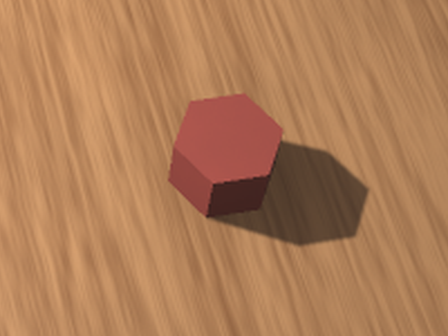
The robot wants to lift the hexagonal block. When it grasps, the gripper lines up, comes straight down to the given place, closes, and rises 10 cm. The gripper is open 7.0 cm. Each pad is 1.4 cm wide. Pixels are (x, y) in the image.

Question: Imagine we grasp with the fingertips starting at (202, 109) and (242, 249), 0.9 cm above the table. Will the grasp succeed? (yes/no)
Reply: yes
